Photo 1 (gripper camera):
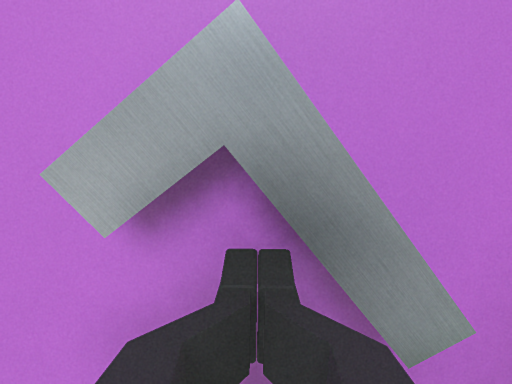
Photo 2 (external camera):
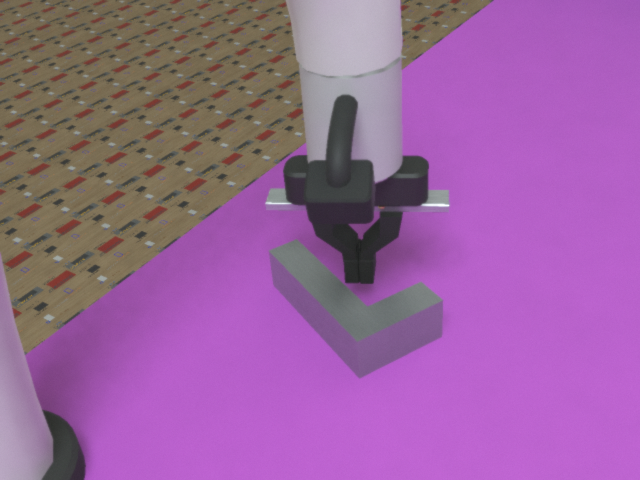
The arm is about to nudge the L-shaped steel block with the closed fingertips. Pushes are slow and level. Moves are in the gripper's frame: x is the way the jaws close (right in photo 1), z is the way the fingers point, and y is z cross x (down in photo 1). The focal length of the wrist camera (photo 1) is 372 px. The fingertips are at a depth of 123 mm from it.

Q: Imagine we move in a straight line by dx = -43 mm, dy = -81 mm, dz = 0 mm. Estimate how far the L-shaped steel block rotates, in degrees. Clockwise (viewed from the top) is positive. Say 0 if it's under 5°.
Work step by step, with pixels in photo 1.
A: The push goes from (257, 284) to (92, 9).
In photo 1, it goes mostly up.
The center of mass is at (281, 182). Projected to the push's height, it's at (282, 188).
The push's line passes left of the center of mass.
Pushing up, left of the center of mass, turns it clockwise.
Answer: 33

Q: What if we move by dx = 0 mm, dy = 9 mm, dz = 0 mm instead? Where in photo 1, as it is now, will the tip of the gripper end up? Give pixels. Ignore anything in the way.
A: (257, 307)

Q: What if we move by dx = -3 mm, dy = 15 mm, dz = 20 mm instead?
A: (250, 287)
